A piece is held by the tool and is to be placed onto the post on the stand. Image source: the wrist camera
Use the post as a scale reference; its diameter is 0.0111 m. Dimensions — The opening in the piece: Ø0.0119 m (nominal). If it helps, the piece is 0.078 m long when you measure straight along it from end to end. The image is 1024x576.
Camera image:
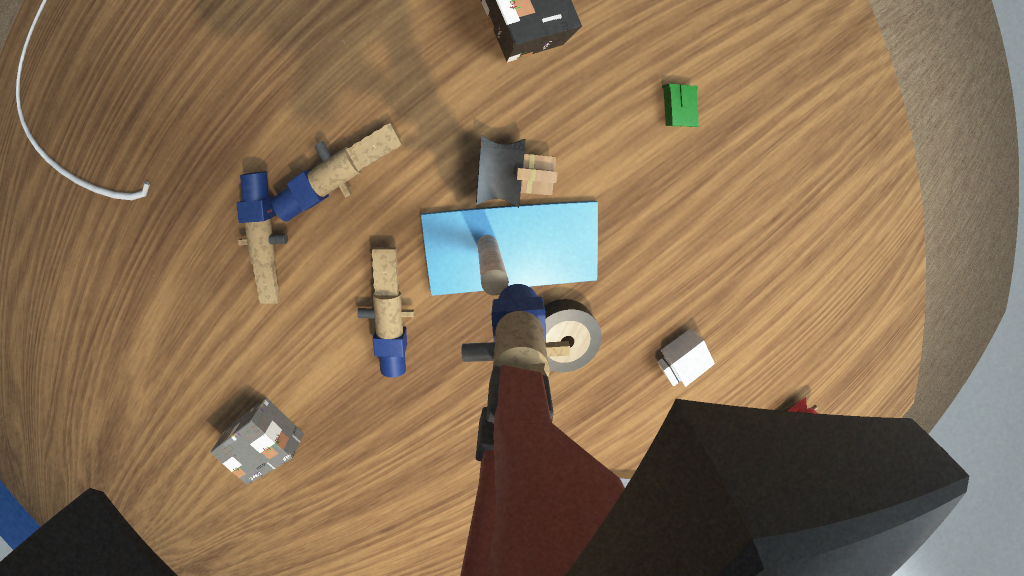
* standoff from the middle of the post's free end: 2 mm
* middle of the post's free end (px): (494, 282)
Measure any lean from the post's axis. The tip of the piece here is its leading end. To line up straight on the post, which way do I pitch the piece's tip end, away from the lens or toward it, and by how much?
Toward the lens, 2°
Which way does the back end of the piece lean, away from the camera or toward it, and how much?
Toward the camera, 2 degrees.
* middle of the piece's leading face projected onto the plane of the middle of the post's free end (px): (517, 300)
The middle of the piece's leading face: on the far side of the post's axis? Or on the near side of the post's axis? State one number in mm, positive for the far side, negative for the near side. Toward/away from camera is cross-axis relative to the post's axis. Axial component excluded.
10
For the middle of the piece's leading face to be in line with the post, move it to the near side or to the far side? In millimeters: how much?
near side, 10 mm
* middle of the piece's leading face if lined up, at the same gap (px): (495, 284)
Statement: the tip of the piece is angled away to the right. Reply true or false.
true
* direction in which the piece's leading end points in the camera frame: [0.00, -0.35, 0.94]
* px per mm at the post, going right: 2.5
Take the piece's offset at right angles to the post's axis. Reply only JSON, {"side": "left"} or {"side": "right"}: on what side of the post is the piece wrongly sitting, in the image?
{"side": "right"}
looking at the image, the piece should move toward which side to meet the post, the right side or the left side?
the left side
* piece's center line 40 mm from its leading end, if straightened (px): (533, 353)
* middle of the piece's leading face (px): (518, 302)
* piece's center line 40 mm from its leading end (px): (520, 352)
